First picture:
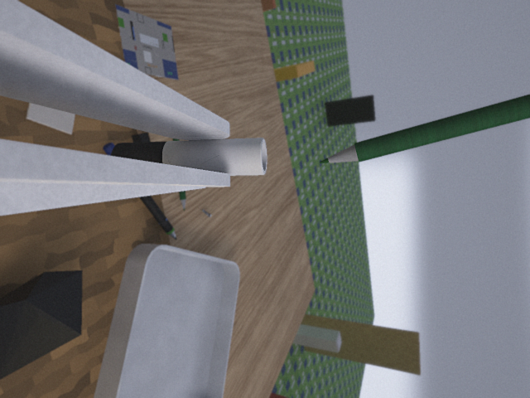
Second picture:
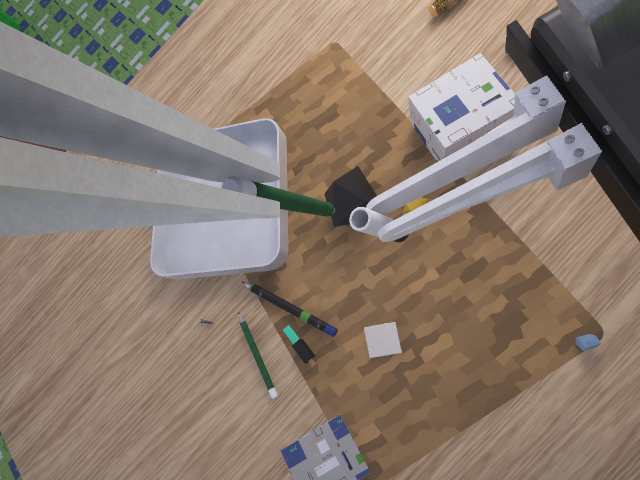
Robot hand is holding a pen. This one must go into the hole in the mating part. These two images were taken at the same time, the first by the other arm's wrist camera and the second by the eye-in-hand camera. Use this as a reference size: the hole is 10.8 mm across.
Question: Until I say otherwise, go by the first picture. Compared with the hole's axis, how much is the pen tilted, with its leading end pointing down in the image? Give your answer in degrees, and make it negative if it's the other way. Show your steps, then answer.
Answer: Leading end at (319, 162)
50 mm back along its center line: (466, 123)
If it were straight, that would be at (462, 159)
The difference has a component of 35.3 px up in the image
At about 2.96 px/mm, that's 35.3 / 2.96 = 11.9 mm
Its rear end leans asin(11.9 / 50) = 14° that way, so its leading end points down in the image
Final answer: 14
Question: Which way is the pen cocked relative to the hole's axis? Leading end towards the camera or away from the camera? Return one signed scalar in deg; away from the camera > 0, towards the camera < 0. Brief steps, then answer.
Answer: If it were straight, the pen would be seen about 91° from end-on
It's seen about 82° from end-on
Its rear end leans 91 - 82 = 9° towards the camera, so its leading end points away from the camera
Final answer: 9
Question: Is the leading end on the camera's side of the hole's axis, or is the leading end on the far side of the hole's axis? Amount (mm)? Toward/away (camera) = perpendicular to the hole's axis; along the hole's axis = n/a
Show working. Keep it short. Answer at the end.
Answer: The first picture: leading end at (319, 162), hole at (264, 156)
The second picture: leading end at (335, 211), hole at (359, 218)
Let g be the gap along the axis, d the offset away from the first picture's camera, and s the offset downward in the first picture
s ≈ 2.9 mm
In the first picture it looks 21.0 mm out along the axis: 0.99 g + 0.16 d = 21.0
In the second picture it looks 0.5 mm across the axis (down is positive): 0.79 d - 0.61 s = 0.5
Solving: g = 20.7 mm, d = 2.9 mm
Final answer: 2.9 mm to the far side
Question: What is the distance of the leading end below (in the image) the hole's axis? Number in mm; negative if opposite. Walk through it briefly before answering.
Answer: Leading end at (319, 162), hole at (264, 156)
Gap along the axis ≈ 20.8 mm
Pushed straight in, it lands at (265, 163)
Its miss has a component of 7.5 px down in the image
Scale that way ≈ 2.61 px/mm
Offset = 7.5 / 2.61 = 2.9 mm
Final answer: 2.9
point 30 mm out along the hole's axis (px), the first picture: (345, 154)
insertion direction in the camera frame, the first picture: [-0.99, 0.01, 0.16]
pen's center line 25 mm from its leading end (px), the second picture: (319, 207)
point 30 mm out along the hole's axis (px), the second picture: (332, 209)
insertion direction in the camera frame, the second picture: [0.55, 0.12, 0.83]
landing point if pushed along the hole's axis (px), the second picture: (353, 217)
